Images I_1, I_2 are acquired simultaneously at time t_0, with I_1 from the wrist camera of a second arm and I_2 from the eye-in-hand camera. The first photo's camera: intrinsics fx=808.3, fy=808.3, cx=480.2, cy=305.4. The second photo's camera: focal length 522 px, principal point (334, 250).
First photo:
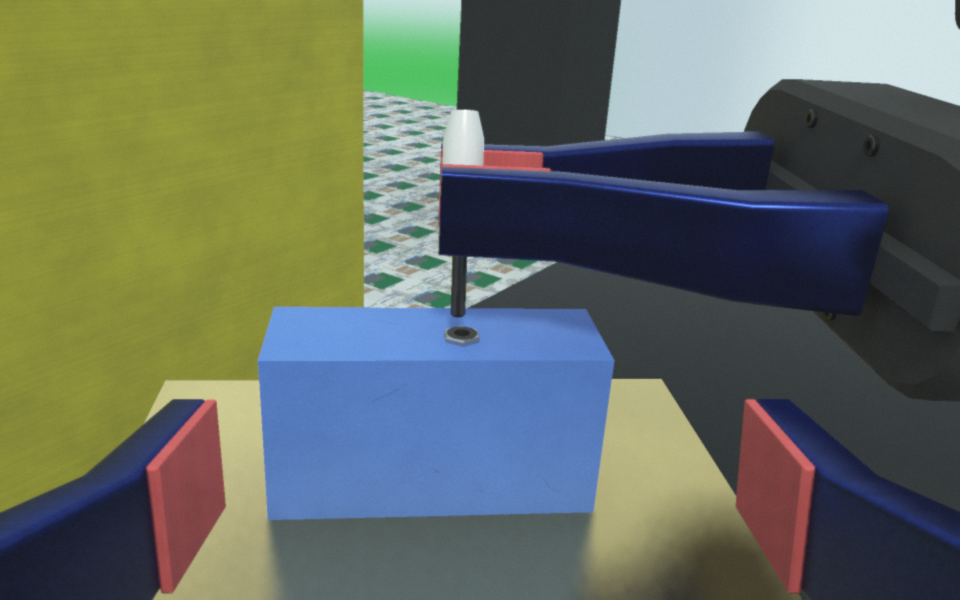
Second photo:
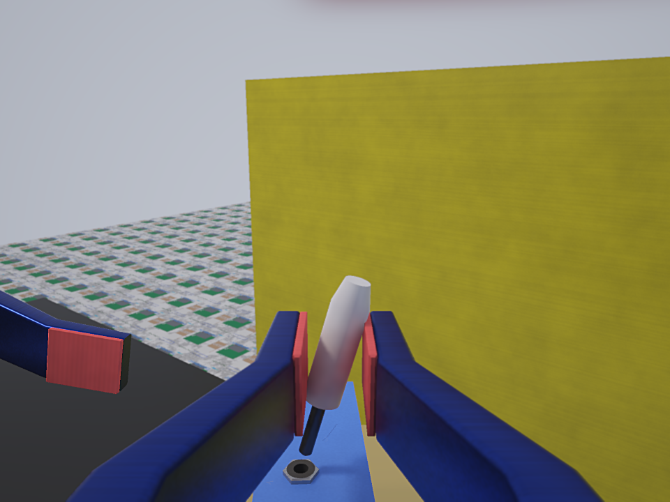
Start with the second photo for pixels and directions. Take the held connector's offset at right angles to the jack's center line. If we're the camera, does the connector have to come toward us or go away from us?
toward us
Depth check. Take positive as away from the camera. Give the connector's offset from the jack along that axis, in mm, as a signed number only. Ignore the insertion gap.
+1
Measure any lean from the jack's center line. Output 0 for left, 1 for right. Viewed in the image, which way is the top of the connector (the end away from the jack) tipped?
1
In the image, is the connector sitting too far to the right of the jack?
Yes
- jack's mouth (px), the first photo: (462, 333)
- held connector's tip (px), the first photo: (457, 316)
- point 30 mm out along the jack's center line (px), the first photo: (467, 226)
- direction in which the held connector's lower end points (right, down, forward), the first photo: [-0.04, 0.99, 0.14]
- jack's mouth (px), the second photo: (300, 468)
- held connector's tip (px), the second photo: (304, 452)
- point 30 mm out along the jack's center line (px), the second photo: (299, 373)
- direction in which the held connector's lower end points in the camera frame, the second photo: [-0.27, 0.93, 0.24]
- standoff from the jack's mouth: 4 mm
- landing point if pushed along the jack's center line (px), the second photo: (305, 465)
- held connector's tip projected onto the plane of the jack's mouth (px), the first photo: (457, 331)
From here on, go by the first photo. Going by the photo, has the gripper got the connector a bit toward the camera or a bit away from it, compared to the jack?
A bit away from the camera, 1 mm.
